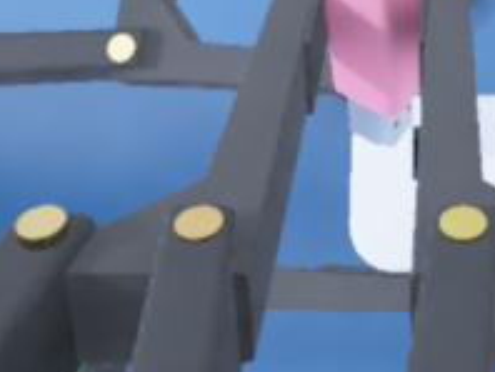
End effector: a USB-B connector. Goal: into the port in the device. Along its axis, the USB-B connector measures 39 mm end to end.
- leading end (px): (384, 124)
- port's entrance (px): (435, 152)
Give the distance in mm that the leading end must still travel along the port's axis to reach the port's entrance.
Can't tell exactly from nearly end-on: roughly 0 to 13 mm. A side view would settle it.
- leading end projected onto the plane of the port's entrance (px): (390, 129)
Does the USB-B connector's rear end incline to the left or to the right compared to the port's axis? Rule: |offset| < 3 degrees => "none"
none
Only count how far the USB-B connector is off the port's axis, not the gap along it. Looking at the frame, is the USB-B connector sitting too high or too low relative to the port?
Too high
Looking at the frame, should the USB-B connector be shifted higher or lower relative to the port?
Lower
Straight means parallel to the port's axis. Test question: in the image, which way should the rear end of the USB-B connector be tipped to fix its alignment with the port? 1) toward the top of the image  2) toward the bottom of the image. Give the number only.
2
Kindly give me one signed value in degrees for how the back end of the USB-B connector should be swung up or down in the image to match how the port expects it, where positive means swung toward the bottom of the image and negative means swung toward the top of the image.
+26°
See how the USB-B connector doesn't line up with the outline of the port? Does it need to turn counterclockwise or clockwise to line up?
counterclockwise
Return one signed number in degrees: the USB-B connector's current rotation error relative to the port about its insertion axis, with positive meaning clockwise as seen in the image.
31
